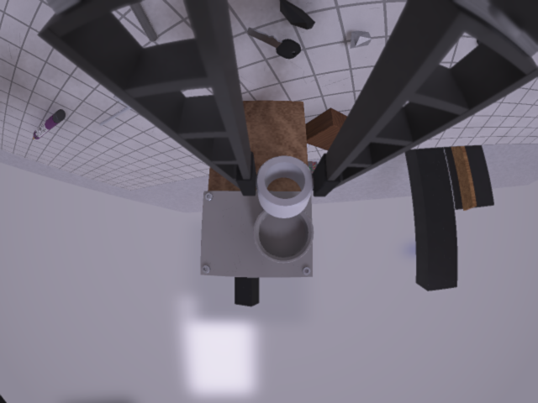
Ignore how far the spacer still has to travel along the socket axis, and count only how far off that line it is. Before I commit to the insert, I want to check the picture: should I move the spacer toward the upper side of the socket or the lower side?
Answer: Move it toward the lower side in the picture.
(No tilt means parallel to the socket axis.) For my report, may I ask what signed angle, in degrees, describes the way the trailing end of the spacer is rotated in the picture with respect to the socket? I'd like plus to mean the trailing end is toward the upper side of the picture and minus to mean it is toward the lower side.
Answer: +8°
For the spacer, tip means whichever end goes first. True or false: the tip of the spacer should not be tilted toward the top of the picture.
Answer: False
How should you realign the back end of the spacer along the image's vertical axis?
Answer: Tilt it down
